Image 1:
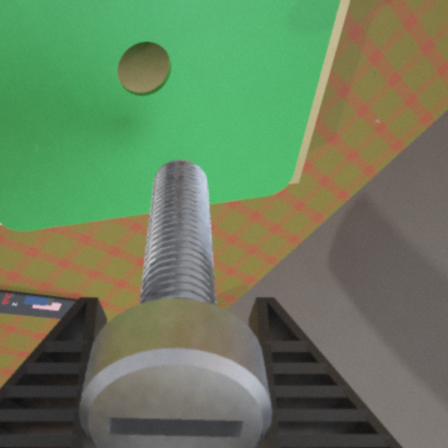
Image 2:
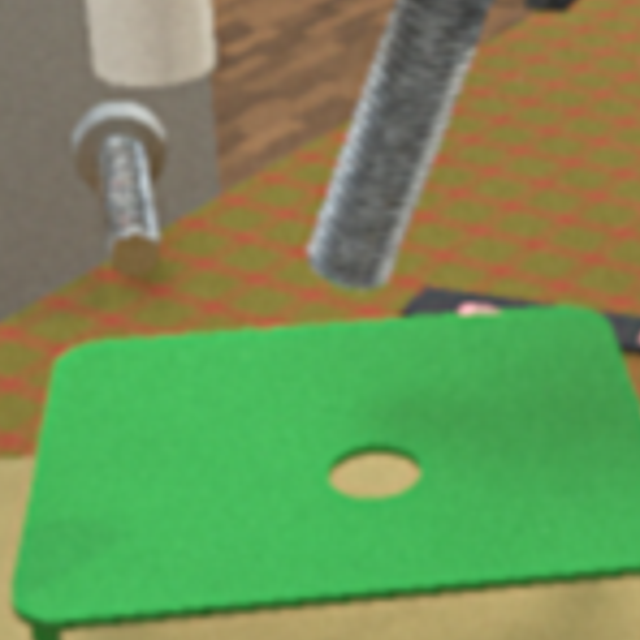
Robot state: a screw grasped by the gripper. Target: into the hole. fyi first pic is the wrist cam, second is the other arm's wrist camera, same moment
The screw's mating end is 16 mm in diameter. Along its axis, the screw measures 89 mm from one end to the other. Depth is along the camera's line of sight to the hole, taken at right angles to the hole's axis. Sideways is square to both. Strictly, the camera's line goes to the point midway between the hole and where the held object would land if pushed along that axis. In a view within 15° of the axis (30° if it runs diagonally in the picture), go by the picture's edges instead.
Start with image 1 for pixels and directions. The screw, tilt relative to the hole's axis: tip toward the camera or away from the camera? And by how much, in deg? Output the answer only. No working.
19° away
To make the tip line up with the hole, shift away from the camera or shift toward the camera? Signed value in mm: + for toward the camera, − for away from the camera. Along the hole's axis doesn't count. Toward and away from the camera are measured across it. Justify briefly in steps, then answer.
Image 1: tip at (180, 183), hole at (144, 69)
Image 2: tip at (348, 264), hole at (374, 470)
Let g be the gap along the axis, d the offset away from image 1's camera, and s the offset to the right in image 1
s ≈ -5.9 mm
In image 1 it looks 31.3 mm out along the axis: 0.49 g + 0.87 d + 0.03 s = 31.3
In image 2 it looks 37.8 mm out along the axis: 0.83 g + 0.49 d - 0.26 s = 37.8
Solving: g = 33.5 mm, d = 17.3 mm
So: 17.3
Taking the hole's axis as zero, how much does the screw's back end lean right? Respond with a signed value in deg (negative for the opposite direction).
-11
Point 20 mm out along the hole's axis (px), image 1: (162, 103)
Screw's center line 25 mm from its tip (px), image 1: (179, 225)
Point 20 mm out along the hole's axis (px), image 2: (369, 376)
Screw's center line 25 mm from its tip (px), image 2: (386, 158)
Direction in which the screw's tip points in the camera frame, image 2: [-0.32, 0.78, 0.54]
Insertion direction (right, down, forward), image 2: [0.01, 0.91, 0.41]
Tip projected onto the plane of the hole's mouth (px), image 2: (356, 418)
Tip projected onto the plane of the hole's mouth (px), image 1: (150, 122)
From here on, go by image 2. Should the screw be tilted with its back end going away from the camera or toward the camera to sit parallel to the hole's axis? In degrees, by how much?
12° away
